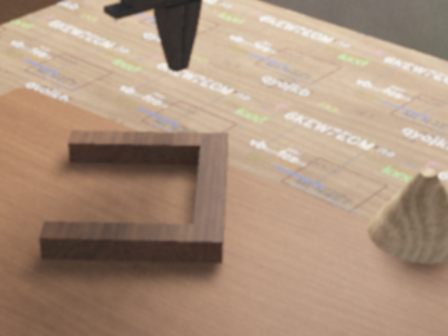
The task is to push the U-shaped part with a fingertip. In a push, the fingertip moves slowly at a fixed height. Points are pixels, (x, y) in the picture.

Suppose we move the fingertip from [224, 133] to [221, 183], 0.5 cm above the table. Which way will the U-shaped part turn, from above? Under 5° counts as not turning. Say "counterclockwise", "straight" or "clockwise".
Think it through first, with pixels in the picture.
In the picture, it goes mostly down.
The center of mass is at [163, 192].
The push's line passes right of the center of mass.
Pushing down, right of the center of mass, turns it clockwise.
Answer: clockwise
